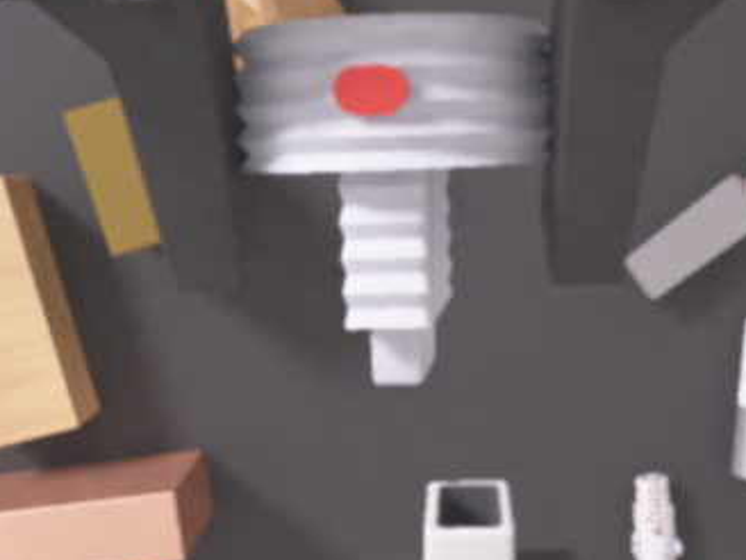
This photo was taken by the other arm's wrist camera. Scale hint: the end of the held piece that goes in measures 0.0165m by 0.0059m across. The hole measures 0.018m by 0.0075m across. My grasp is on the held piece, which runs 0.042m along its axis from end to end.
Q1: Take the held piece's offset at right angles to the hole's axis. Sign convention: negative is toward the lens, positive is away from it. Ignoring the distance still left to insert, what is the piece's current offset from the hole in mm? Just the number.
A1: 4
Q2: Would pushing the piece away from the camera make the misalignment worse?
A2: Yes
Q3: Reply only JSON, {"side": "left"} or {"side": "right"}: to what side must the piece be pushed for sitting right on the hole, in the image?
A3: {"side": "right"}
